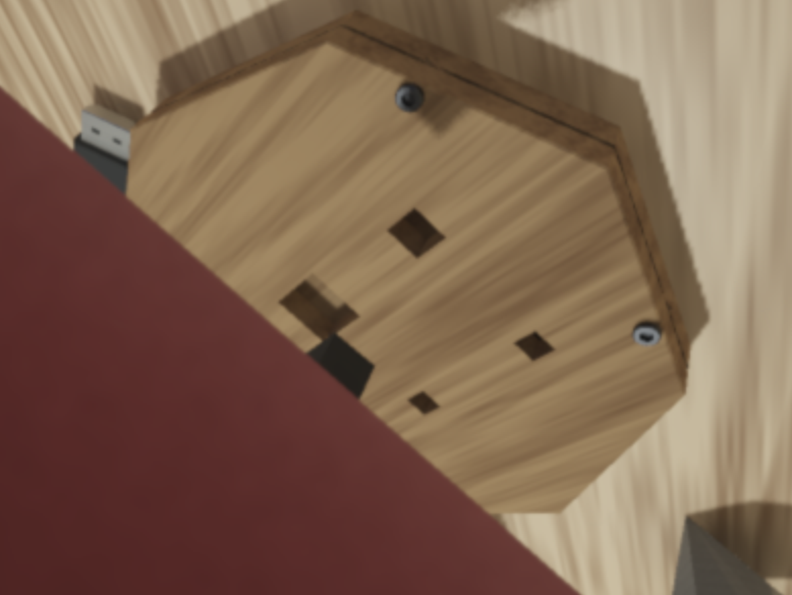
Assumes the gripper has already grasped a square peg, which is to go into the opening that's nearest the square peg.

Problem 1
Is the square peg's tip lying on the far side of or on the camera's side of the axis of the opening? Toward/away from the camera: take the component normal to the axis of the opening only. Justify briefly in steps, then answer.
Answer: Leading end at (340, 359), opening at (416, 233)
Gap along the axis ≈ 42.3 mm
Pushed straight in, it lands at (417, 219)
Its miss has a component of 13.4 px towards the camera
Scale that way ≈ 3.97 px/mm
Offset = 13.4 / 3.97 = 3.4 mm
So: Camera's side
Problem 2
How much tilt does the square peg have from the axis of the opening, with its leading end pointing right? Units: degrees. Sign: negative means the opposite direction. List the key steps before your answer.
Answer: Leading end at (340, 359)
10 mm back along its center line: (317, 403)
If it were straight, that would be at (316, 401)
The difference has a component of 2.0 px right
At about 6.37 px/mm, that's 2.0 / 6.37 = 0.3 mm
Its tail end leans asin(0.3 / 10) = 2° that way, so its leading end points left
So: -2
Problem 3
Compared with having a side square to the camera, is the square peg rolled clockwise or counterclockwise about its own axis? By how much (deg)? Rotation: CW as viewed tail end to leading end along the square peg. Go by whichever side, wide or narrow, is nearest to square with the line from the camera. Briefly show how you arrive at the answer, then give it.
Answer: Across its leading end, its midline runs from (320, 342) to (359, 375)
Square to the camera, that would run from (316, 347) to (363, 370)
So it's rolled about 20° clockwise
So: Clockwise, 20°
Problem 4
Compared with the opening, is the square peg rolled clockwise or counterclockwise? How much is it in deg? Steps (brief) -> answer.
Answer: Across its leading end, its midline runs from (320, 342) to (359, 375)
Matched to the opening, that would run from (320, 342) to (359, 375)
So it's rolled about 0°
So: 0°
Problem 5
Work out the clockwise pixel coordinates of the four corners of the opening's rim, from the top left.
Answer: (386, 230), (414, 207), (446, 237), (417, 259)
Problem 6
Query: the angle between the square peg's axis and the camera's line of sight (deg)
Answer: 52°
